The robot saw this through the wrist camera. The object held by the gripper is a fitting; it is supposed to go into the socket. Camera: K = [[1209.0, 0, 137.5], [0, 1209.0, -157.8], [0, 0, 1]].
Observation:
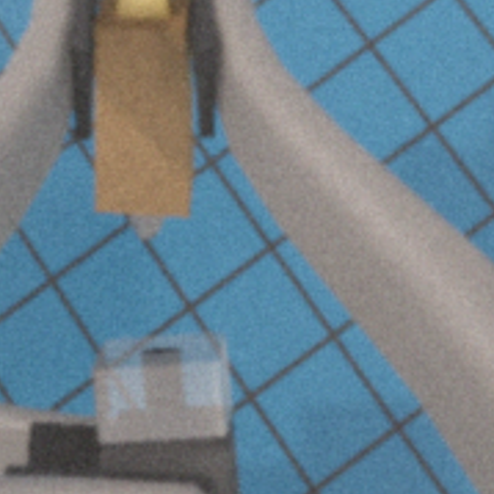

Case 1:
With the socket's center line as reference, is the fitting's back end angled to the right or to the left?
Right

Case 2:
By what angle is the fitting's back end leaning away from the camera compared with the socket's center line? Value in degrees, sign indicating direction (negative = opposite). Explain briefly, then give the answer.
If it were straight, the fitting would be seen about 80° from end-on
It's seen about 48° from end-on
Its back end leans 80 - 48 = 32° nearer to the camera, so its tip points further from the camera
Answer: -32

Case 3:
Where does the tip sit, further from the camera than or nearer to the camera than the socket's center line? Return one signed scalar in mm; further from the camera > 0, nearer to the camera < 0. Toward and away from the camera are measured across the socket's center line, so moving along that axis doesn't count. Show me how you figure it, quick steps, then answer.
Tip at [147, 237], socket at [160, 350]
Gap along the axis ≈ 13.7 mm
Pushed straight in, it lands at [158, 353]
Its miss has a component of 2.6 px nearer to the camera
Scale that way ≈ 2.34 px/mm
Offset = 2.6 / 2.34 = 1.1 mm
Answer: -1.1
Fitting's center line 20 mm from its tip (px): [144, 101]
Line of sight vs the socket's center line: 75°
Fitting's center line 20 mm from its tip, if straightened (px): [131, 72]
